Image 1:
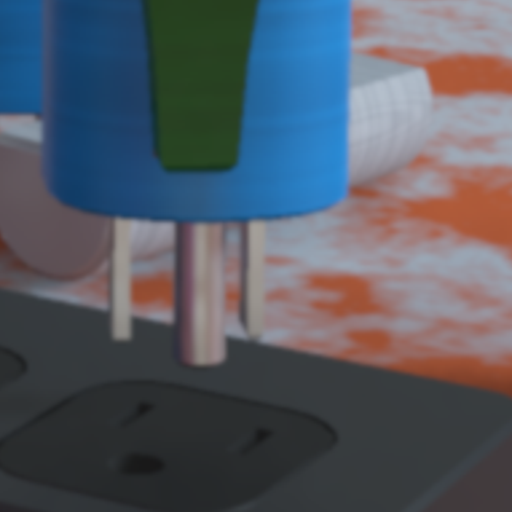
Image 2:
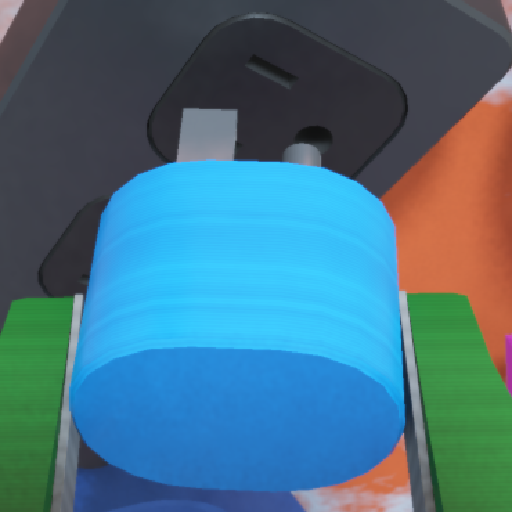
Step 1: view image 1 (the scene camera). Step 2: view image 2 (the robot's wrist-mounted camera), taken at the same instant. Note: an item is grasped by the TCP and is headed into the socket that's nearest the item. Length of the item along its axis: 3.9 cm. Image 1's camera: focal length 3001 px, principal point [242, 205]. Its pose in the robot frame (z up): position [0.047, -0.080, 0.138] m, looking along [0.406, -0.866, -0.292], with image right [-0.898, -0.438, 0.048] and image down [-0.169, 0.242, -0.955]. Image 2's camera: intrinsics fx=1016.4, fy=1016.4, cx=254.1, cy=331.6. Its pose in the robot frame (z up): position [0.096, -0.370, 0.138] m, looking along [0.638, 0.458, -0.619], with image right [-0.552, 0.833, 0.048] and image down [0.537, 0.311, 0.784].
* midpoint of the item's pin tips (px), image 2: [253, 153]
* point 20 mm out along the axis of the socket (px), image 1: [174, 240]
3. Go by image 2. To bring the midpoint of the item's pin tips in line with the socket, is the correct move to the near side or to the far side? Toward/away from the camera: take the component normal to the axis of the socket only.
far side
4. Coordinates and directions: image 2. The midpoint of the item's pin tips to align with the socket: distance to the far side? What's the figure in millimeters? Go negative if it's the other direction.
+3
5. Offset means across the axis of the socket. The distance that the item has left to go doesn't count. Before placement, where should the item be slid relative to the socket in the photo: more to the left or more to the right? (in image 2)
It should be slid more to the right.
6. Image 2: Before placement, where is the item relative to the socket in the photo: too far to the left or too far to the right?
It's too far to the left.
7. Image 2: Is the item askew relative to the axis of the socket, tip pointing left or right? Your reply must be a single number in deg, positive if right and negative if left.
+5
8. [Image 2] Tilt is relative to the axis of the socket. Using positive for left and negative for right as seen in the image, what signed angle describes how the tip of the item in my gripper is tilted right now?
-5°
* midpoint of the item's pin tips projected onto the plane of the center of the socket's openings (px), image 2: [250, 108]
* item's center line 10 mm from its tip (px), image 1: [192, 243]
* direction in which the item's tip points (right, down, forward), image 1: [-0.01, 0.98, 0.21]
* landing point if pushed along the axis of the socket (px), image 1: [187, 430]
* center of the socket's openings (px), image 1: [165, 444]
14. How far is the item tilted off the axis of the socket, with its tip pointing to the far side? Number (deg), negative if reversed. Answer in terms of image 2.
-1
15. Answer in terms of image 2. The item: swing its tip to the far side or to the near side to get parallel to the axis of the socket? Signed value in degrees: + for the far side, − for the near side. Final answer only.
+1
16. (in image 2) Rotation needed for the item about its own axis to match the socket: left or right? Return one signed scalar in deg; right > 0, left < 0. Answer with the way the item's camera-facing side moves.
+33
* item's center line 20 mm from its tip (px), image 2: [245, 278]
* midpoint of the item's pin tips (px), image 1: [191, 347]
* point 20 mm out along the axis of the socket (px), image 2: [287, 234]
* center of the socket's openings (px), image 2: [276, 123]
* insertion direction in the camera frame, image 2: [-0.05, -0.78, 0.62]
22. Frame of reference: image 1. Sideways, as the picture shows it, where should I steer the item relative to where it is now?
Further left
